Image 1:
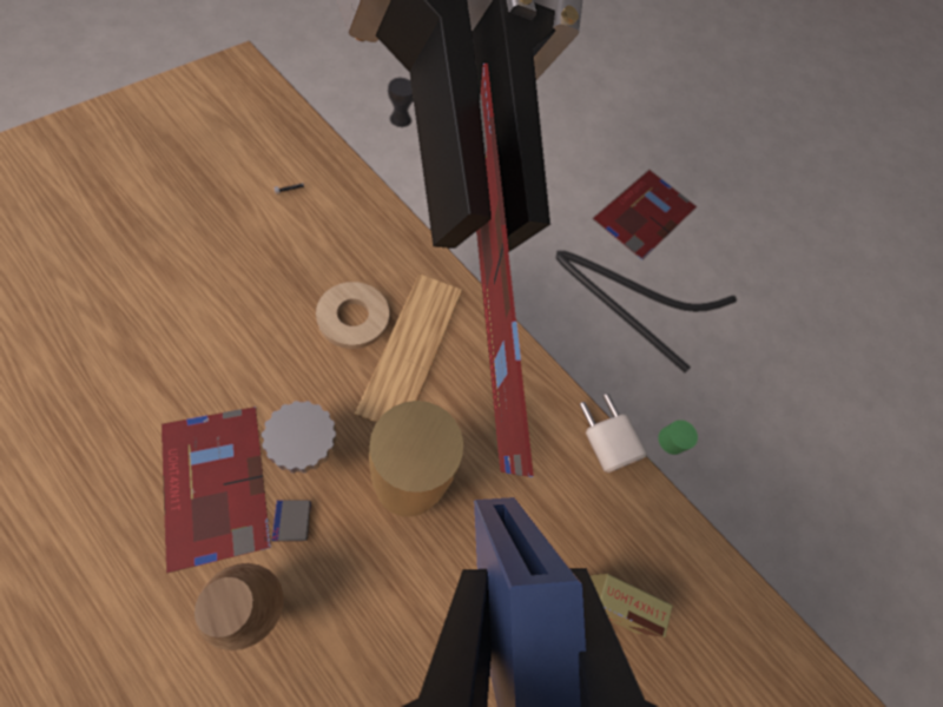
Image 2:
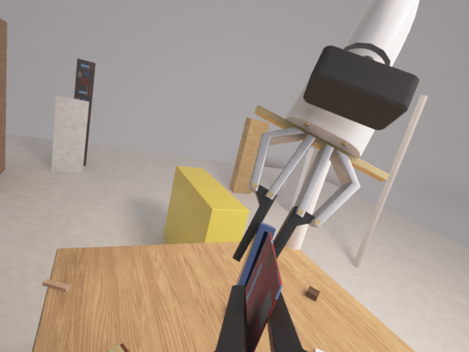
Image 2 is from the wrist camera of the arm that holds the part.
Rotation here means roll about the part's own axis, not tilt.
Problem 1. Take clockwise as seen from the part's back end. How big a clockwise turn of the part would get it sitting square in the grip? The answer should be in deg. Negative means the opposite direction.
-26
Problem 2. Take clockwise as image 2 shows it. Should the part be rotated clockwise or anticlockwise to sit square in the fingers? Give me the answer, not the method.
Anticlockwise
